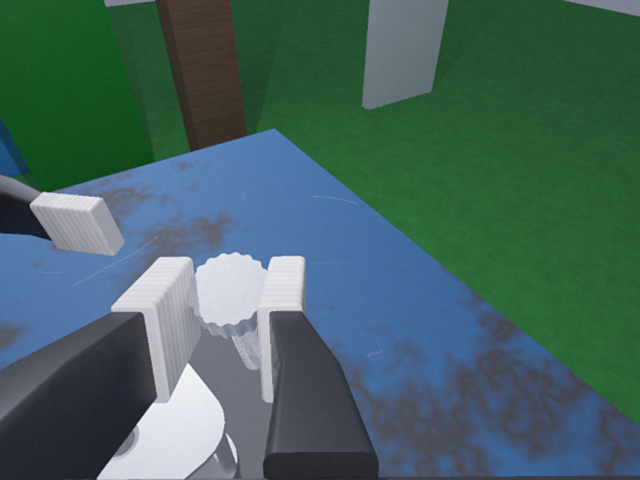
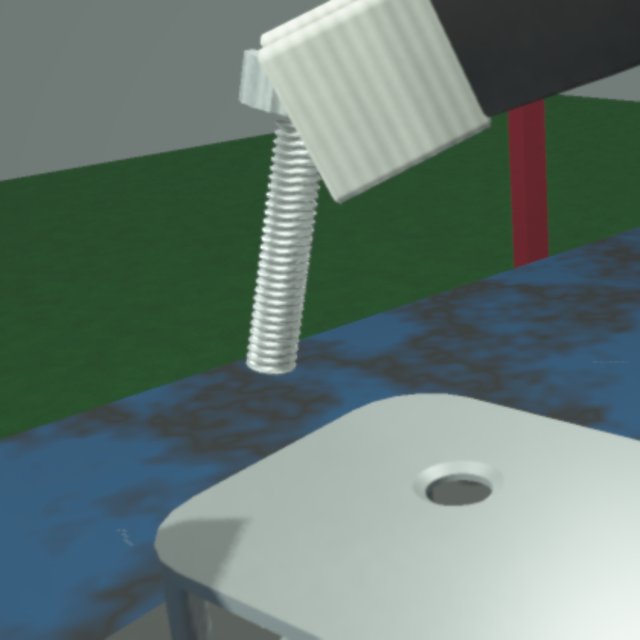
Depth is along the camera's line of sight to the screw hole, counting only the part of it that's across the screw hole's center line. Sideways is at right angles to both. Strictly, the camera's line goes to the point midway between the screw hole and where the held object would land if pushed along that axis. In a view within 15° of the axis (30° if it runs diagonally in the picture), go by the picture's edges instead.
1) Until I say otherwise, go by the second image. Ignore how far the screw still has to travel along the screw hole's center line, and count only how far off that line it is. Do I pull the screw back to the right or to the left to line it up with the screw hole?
right

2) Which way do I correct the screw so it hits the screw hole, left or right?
right

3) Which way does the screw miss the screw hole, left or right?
left

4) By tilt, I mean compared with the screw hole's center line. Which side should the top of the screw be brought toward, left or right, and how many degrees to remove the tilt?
Left, 13°

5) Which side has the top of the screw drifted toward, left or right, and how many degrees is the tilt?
Right, 13°

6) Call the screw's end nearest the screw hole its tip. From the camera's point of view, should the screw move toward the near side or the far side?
Toward the near side.

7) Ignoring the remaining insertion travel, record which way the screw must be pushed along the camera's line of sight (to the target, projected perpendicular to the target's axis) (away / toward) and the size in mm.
Toward, 37.1 mm

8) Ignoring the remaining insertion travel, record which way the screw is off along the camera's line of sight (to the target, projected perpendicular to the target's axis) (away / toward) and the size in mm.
Away, 37.1 mm
